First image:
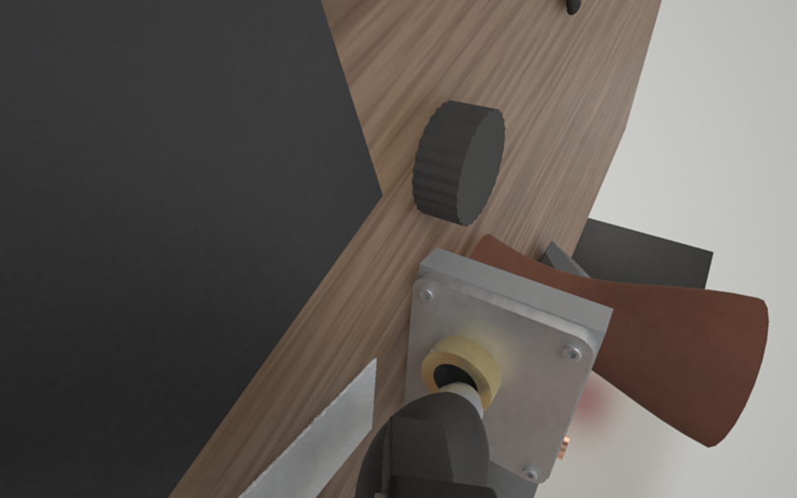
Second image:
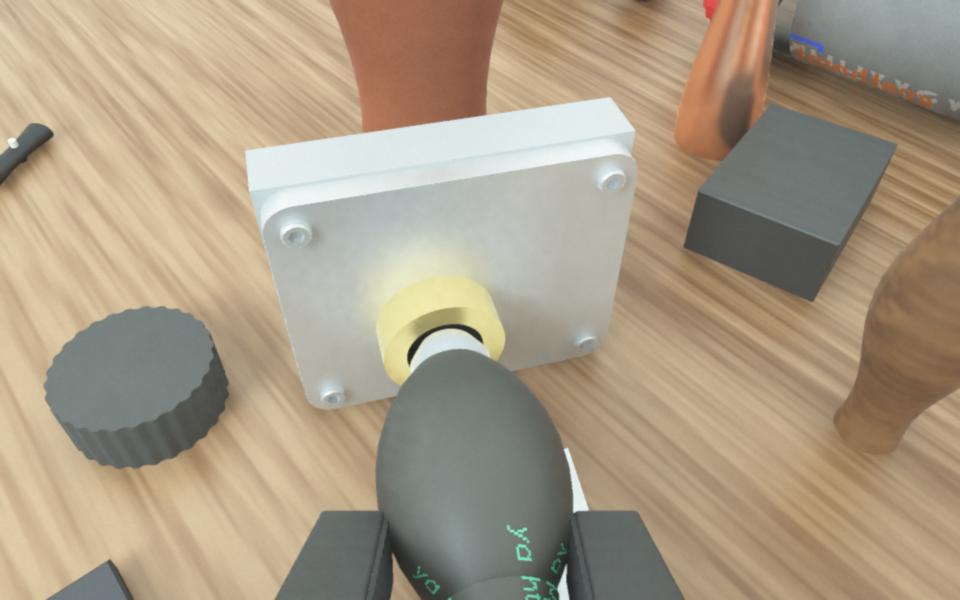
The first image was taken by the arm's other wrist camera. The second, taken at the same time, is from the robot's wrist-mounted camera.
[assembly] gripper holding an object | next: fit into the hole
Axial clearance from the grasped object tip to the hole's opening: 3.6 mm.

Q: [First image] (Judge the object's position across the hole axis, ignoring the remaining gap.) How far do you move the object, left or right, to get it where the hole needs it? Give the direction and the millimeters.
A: 4.3 mm left

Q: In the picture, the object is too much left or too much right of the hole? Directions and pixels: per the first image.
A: Too much right

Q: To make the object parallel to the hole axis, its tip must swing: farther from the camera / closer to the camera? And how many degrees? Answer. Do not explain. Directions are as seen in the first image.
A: closer, 6°

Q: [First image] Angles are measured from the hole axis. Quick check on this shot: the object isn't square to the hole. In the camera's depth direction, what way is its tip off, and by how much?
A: Away from the camera, 6°

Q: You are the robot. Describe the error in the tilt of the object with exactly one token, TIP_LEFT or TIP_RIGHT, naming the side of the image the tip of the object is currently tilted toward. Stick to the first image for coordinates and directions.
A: TIP_LEFT

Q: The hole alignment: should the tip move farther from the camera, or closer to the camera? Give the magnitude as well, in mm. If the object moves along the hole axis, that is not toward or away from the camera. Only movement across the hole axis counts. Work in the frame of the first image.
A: farther, 1.4 mm
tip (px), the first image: (463, 397)
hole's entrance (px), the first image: (454, 383)
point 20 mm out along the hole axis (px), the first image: (424, 430)
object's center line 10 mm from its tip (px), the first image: (451, 419)
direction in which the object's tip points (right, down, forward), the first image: [0.45, -0.38, 0.81]
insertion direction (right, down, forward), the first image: [0.52, -0.44, 0.73]
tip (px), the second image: (447, 350)
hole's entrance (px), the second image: (445, 351)
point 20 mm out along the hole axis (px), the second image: (471, 434)
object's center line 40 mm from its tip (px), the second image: (484, 538)
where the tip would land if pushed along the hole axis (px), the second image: (443, 336)
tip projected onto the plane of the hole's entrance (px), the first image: (468, 389)
